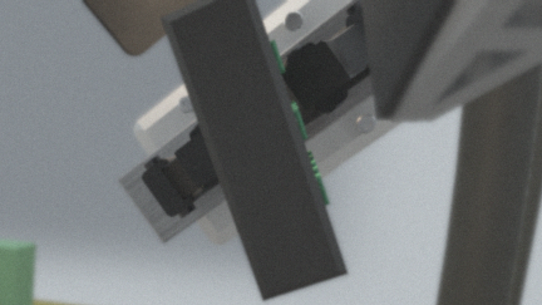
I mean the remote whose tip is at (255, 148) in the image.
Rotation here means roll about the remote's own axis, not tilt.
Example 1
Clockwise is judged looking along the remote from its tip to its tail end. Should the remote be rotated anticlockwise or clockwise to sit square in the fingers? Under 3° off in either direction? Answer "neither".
Anticlockwise

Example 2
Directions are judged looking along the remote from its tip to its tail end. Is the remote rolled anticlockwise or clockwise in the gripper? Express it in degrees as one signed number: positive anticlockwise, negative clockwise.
-15.3

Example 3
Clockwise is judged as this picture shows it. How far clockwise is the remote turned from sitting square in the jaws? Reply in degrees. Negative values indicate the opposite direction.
15.3
